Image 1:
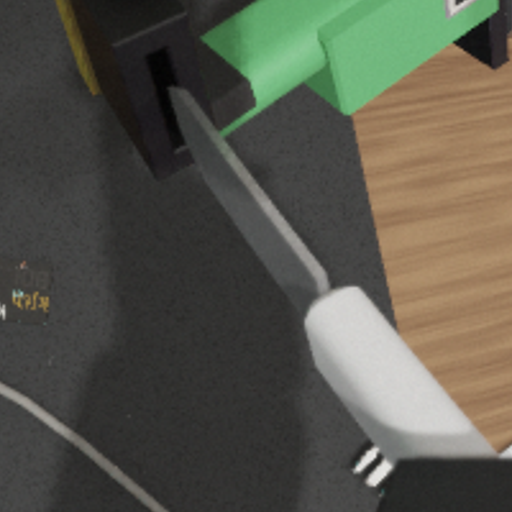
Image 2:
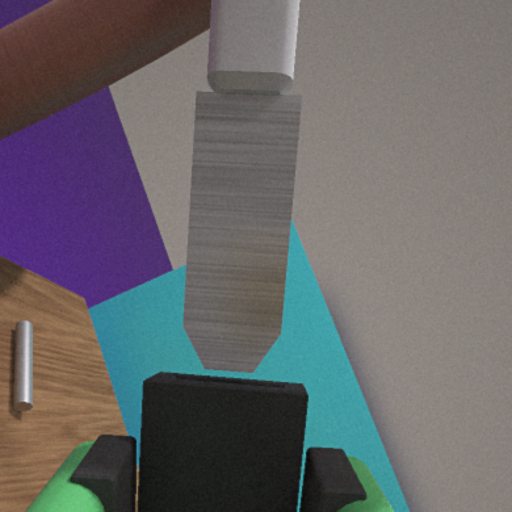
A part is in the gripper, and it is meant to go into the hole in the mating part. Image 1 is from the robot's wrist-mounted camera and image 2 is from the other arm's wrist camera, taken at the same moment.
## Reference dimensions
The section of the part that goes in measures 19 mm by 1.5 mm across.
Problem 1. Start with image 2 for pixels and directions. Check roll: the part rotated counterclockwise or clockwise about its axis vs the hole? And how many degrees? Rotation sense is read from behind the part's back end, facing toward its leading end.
0°
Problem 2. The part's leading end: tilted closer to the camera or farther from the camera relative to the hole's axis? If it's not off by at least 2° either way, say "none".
none
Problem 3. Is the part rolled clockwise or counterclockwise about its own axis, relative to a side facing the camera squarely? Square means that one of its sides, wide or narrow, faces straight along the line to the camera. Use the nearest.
Clockwise
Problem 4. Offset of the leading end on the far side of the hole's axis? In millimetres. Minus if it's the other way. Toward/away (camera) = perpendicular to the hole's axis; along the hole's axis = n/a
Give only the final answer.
0.0
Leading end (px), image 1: x=176, y=109
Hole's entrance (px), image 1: x=171, y=102
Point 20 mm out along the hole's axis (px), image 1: x=222, y=173
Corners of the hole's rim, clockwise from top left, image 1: x=146, y=57, x=167, y=48, x=194, y=142, x=175, y=151
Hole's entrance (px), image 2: x=228, y=381
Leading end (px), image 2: x=228, y=370
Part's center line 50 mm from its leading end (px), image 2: x=249, y=95
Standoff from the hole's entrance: 2.1 mm
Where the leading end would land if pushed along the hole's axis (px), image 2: x=228, y=381
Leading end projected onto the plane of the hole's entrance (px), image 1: x=171, y=102
